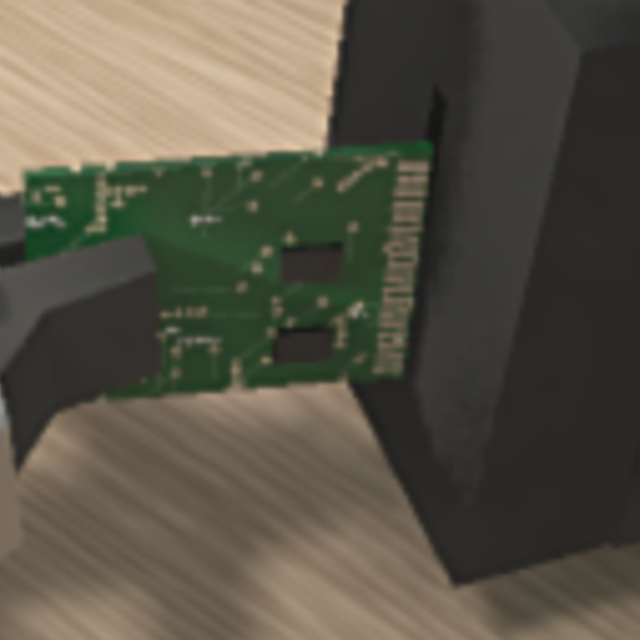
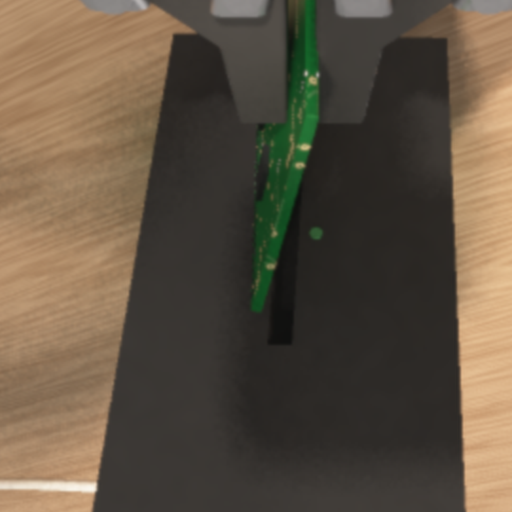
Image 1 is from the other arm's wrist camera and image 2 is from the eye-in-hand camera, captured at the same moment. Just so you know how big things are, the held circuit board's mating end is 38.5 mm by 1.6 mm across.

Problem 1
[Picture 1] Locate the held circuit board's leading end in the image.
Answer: (416,264)
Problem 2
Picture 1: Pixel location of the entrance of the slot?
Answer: (418,215)
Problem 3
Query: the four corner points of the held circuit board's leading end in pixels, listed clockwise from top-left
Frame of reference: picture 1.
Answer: (430,141), (434,150), (403,376), (400,367)
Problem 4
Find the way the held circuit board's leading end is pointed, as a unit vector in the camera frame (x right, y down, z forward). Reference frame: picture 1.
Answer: [0.99, -0.05, 0.13]
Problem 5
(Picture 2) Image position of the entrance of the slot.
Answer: (287,233)
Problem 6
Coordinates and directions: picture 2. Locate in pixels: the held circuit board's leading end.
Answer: (258,209)
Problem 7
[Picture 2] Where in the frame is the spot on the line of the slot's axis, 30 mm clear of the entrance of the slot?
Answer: (279,118)
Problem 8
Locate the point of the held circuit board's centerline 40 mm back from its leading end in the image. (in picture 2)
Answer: (300,44)
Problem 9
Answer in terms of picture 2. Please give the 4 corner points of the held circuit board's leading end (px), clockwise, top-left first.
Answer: (256,118), (265,119), (261,312), (250,311)
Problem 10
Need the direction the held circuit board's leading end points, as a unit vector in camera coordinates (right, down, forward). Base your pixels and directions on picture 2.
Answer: [-0.17, 0.61, 0.78]
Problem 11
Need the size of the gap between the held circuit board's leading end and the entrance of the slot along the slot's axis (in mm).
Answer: 2.1 mm
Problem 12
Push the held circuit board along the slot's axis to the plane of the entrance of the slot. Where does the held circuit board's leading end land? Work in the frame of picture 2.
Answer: (259,216)
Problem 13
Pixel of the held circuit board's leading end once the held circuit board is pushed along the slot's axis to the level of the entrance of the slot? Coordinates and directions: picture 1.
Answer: (432,260)
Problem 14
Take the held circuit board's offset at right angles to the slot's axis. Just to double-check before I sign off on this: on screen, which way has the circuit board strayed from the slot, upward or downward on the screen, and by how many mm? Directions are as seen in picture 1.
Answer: Downward, 5.8 mm
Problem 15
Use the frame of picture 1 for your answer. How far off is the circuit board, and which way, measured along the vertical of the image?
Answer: 5.8 mm toward the bottom
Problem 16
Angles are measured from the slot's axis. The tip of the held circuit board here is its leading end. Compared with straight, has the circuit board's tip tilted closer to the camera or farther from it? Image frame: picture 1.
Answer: Closer to the camera.
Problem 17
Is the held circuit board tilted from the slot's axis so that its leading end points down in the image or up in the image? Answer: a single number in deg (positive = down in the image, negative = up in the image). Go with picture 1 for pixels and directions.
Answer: 8
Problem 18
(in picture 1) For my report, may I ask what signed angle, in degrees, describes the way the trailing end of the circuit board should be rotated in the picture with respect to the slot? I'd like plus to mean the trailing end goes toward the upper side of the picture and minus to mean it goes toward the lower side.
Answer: -8°
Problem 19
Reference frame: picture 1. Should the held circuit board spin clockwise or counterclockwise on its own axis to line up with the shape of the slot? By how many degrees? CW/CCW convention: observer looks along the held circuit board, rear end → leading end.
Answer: clockwise, 3°
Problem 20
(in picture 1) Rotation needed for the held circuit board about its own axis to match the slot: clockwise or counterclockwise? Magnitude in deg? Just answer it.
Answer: clockwise, 3°
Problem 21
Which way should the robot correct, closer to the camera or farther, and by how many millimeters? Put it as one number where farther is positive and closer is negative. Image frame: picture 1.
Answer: +0.7 mm
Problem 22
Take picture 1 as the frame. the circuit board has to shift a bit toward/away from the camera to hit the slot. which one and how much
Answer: away, 0.7 mm
